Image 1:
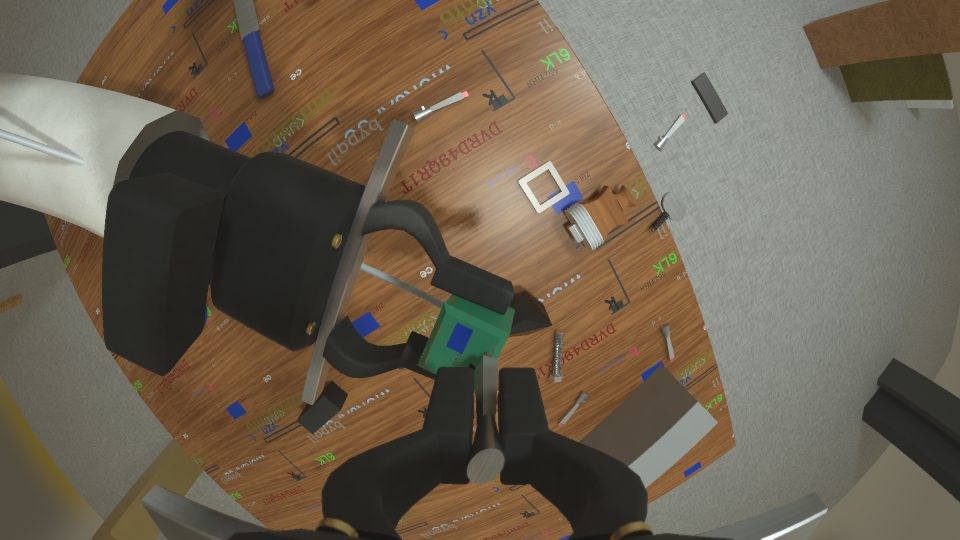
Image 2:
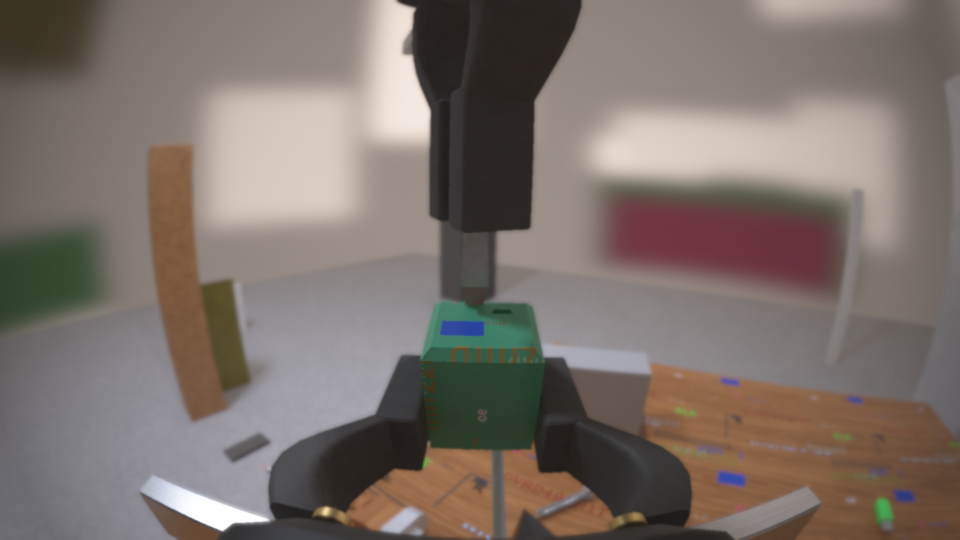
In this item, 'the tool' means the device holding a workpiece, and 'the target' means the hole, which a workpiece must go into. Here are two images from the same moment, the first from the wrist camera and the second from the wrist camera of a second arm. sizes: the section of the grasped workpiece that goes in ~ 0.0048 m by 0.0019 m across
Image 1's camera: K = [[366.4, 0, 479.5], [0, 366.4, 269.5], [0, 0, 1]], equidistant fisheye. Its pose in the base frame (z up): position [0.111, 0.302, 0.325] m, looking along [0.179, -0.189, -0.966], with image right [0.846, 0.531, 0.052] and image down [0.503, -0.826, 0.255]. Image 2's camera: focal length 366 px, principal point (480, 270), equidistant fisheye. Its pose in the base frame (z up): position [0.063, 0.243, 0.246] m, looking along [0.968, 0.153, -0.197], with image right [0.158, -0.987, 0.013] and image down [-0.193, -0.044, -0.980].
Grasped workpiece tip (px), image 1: (486, 358)
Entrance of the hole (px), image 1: (469, 370)
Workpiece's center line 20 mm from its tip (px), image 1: (486, 391)
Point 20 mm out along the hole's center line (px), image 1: (457, 400)
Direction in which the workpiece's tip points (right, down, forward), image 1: [0.02, -0.23, 0.97]
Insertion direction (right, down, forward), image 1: [0.15, -0.17, 0.97]
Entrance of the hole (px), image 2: (501, 311)
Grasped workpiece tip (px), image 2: (474, 303)
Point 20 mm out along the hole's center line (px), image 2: (505, 230)
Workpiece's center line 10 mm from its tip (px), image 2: (474, 264)
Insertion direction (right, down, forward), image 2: [-0.01, 0.91, 0.41]
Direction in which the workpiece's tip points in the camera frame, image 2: [-0.02, 0.96, 0.27]
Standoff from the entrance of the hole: 0.3 mm
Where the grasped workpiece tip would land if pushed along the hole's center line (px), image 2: (474, 304)
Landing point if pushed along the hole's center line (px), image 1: (486, 358)

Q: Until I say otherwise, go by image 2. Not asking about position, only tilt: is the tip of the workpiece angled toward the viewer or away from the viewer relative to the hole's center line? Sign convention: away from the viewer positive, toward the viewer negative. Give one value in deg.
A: -8

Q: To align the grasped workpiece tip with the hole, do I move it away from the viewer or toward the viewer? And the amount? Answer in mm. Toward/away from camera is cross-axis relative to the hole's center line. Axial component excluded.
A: 3.0 mm toward

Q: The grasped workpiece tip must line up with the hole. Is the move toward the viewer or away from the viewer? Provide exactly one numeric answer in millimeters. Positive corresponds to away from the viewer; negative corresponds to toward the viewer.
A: -3.0
